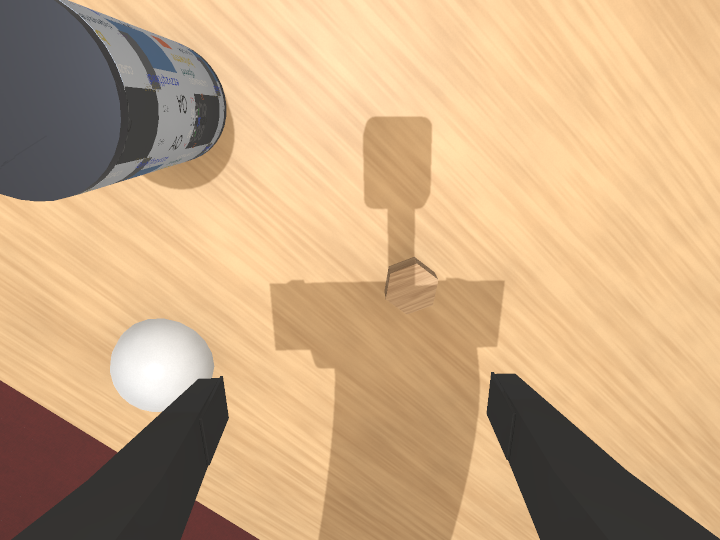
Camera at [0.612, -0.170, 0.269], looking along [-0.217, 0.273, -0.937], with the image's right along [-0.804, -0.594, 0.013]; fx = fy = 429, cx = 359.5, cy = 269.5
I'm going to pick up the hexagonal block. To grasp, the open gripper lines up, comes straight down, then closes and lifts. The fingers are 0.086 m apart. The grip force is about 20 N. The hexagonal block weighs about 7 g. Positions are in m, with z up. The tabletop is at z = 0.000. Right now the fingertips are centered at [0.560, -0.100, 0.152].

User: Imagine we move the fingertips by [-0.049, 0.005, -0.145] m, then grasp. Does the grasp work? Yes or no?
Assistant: Yes

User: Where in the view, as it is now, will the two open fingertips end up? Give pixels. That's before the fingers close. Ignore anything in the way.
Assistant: [347, 303] and [474, 301]

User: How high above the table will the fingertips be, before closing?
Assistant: 0.007 m

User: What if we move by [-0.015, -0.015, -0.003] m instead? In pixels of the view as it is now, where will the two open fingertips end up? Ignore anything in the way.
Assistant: [291, 381] and [549, 377]

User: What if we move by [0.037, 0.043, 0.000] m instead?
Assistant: [63, 429] and [320, 425]
